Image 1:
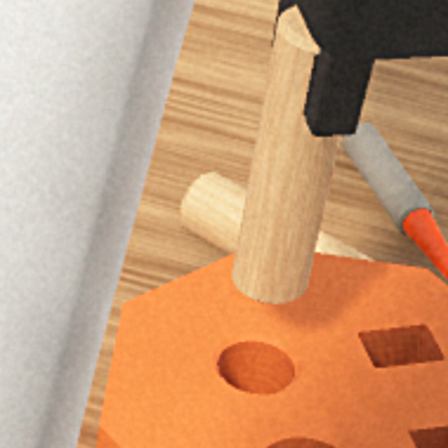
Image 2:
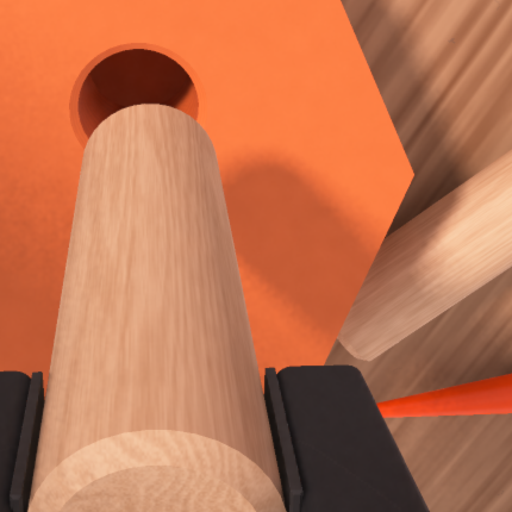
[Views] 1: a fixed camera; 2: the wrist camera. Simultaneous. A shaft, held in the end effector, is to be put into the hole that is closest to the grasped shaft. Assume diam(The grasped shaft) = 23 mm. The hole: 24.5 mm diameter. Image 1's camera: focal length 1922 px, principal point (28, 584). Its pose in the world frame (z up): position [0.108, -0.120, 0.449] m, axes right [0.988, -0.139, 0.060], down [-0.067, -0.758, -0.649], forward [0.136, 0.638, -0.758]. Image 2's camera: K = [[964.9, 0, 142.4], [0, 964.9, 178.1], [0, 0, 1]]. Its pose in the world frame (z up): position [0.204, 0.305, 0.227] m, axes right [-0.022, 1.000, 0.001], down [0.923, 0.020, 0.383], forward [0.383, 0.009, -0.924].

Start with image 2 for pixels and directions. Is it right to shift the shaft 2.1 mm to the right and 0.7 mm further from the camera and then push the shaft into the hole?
Not yet. That move goes the wrong way. Shift the shaft 2.1 mm to the left and 0.7 mm further from the camera. Then push it straight in.
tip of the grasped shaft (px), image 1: (268, 283)
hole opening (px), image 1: (257, 363)
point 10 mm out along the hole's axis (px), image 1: (261, 339)
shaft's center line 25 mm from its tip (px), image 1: (282, 217)
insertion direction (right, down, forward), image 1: [-0.06, 0.65, 0.76]
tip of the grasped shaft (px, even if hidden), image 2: (149, 163)
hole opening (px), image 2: (138, 110)
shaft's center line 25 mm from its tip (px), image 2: (150, 226)
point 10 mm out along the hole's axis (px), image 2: (138, 126)
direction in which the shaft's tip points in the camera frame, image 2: [0.00, -0.38, 0.92]
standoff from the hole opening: 31.0 mm
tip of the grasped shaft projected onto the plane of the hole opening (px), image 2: (148, 107)
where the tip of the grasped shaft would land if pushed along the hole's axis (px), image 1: (253, 359)
